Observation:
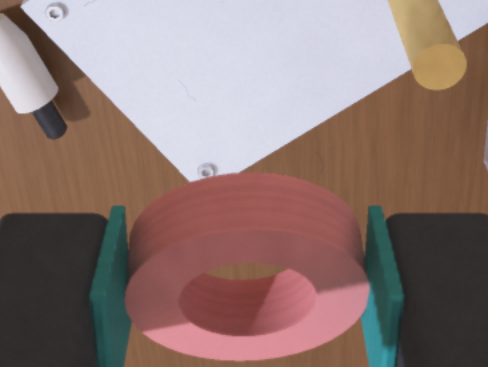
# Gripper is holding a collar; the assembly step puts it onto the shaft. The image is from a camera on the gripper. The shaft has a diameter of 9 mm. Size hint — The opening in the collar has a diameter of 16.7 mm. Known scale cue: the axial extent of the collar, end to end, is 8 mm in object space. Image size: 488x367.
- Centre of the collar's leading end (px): (245, 244)
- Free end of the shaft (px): (439, 67)
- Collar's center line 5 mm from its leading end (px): (246, 278)
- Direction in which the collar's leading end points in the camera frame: [-0.04, -0.69, 0.72]
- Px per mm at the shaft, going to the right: 6.0
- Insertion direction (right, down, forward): [-0.01, -0.50, 0.87]
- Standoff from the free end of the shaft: 41.1 mm
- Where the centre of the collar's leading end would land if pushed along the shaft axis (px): (243, 78)

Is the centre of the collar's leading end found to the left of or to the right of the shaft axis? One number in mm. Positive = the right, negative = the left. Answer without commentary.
-32.8

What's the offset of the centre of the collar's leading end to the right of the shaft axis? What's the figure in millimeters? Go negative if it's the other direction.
-32.8

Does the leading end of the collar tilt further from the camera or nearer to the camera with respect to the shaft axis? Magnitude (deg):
Nearer, 14°
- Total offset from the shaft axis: 33.2 mm
